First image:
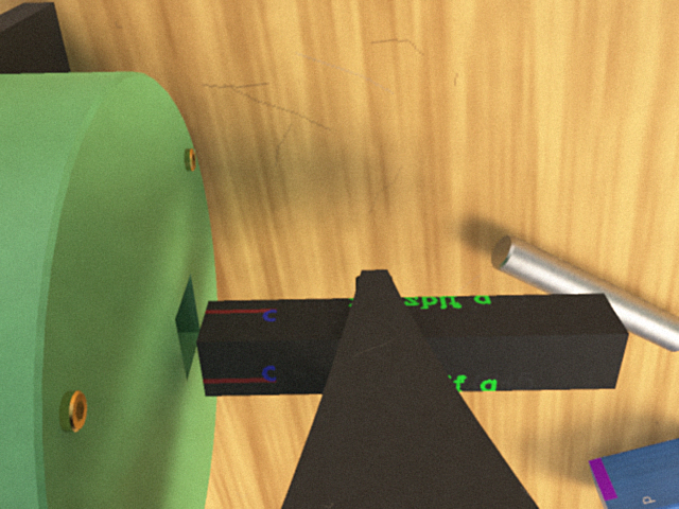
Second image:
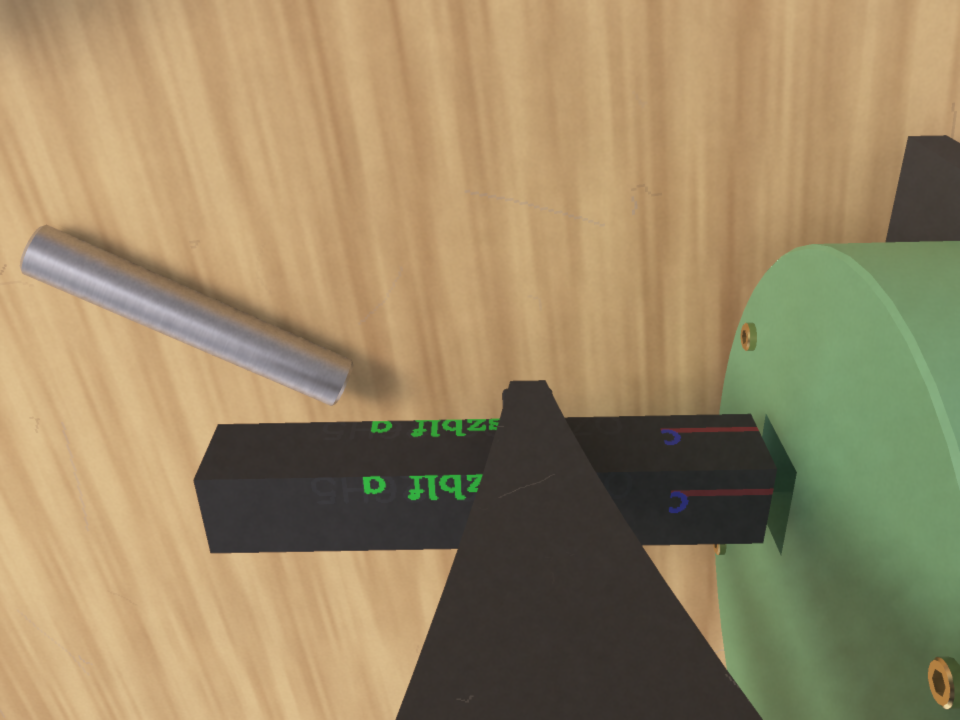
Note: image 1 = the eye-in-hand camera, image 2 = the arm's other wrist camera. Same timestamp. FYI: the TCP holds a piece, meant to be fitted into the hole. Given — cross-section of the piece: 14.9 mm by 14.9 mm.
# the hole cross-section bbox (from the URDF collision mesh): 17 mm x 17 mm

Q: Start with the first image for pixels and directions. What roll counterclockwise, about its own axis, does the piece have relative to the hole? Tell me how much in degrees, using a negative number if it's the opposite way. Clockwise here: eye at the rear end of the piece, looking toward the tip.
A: -1.4

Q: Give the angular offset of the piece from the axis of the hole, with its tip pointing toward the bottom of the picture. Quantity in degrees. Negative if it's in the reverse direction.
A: 0.0

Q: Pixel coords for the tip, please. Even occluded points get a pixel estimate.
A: [206, 347]

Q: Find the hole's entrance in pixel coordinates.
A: [188, 326]

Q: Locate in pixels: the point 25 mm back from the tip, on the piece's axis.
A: [320, 345]

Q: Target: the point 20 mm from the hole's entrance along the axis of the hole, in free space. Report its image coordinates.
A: [279, 324]

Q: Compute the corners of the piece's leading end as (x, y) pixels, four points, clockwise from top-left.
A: [208, 300], [216, 352], [205, 396], [196, 342]

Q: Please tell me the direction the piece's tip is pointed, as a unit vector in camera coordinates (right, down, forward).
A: [-1.00, 0.02, 0.01]

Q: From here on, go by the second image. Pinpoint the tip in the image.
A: [757, 477]

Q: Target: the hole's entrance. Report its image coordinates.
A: [773, 483]

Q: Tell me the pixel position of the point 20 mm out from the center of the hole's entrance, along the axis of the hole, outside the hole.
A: [653, 485]

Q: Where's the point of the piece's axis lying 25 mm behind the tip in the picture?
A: [602, 480]

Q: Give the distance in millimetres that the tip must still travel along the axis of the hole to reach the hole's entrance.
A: 4.0 mm

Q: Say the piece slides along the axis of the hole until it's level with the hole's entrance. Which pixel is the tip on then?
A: [782, 476]

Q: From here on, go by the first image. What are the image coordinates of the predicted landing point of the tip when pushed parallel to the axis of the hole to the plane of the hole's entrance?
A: [188, 348]

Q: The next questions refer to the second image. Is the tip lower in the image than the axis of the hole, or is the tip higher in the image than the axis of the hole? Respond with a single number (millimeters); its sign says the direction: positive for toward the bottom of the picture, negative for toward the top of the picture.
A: -1.0
